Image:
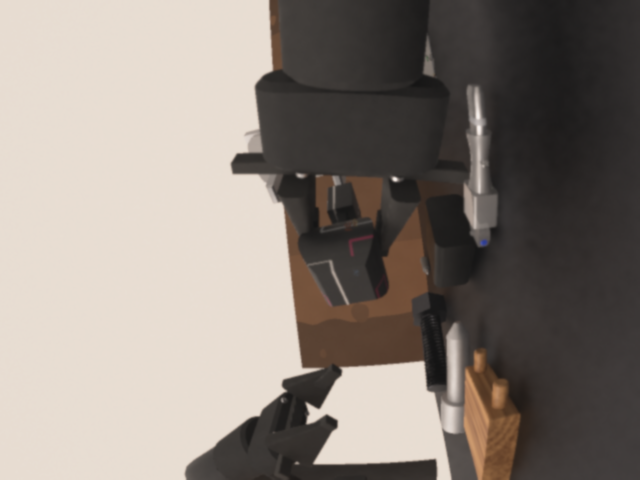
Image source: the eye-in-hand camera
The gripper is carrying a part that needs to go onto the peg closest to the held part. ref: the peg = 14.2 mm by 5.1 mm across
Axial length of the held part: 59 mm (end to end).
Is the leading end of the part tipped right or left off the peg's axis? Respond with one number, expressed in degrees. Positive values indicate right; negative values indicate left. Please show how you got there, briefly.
Leading end at (344,200)
50 mm back along its center line: (347,271)
If it were straight, that would be at (341,272)
The difference has a component of 5.1 px right
At about 2.33 px/mm, that's 5.1 / 2.33 = 2.2 mm
Its rear end leans asin(2.2 / 50) = 3° that way, so its leading end points left
So: -3

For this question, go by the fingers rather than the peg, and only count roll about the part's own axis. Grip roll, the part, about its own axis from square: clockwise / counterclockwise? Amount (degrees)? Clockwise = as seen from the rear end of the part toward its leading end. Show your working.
Across its leading end, its midline runs from (333,203) to (356,197)
Square in the fingers, that would run from (332,200) to (356,200)
So it's rolled about 17° counterclockwise
So: 17° counterclockwise

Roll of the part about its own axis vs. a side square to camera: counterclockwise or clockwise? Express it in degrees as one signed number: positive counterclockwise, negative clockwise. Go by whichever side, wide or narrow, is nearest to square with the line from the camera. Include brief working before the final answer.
Across its leading end, its midline runs from (333,203) to (356,197)
Square to the camera, that would run from (332,201) to (356,200)
So it's rolled about 14° counterclockwise
So: 14

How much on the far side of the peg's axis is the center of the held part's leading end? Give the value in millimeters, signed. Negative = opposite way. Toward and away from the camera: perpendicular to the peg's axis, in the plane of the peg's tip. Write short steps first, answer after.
Leading end at (344,200), peg at (338,183)
Gap along the axis ≈ 17.5 mm
Pushed straight on, it lands at (345,182)
Its miss has a component of 1.8 px closer to the camera
Scale that way ≈ 1.4 px/mm
Offset = 1.8 / 1.4 = 1.3 mm
So: -1.3

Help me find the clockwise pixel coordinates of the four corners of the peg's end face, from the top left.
(334,176), (338,175), (342,191), (338,192)

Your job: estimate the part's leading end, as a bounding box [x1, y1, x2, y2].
[327, 181, 361, 218]

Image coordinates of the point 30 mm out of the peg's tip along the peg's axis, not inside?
(336,216)

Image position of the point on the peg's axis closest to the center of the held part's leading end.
(337,202)
